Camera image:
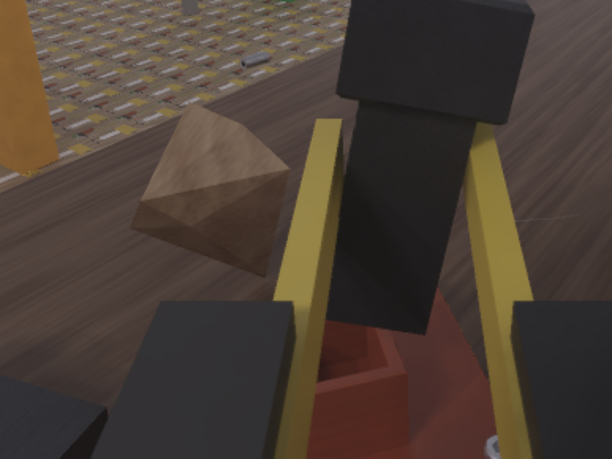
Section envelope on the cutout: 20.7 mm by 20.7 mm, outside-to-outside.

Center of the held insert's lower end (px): (374,294)
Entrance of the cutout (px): (330,340)
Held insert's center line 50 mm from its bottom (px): (424,56)
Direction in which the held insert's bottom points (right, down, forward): [-0.19, 0.93, 0.32]
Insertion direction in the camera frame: [0.02, 0.93, 0.37]
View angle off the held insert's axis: 54 deg
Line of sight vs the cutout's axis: 49 deg
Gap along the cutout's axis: 18.0 mm
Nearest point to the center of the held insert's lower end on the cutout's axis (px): (325,271)
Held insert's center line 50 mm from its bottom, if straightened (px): (365,54)
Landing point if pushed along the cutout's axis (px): (377,365)
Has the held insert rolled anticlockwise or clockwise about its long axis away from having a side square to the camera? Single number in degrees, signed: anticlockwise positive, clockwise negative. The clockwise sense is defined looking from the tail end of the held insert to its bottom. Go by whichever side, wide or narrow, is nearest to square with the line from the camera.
5
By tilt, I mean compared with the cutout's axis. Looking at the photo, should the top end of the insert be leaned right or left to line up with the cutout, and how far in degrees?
Left, 12°
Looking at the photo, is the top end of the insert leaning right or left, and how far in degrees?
Right, 12°
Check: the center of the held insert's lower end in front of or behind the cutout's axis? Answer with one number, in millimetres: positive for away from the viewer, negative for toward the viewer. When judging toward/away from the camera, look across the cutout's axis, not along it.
-8.6
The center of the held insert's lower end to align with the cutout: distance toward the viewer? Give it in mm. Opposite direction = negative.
-8.6
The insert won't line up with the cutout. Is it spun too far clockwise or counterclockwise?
It's spun 16° too far clockwise.
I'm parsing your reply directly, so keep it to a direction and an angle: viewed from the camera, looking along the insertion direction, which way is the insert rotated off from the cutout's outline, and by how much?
clockwise 16°
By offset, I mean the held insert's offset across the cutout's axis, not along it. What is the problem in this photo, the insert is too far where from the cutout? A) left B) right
B
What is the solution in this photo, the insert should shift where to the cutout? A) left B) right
A
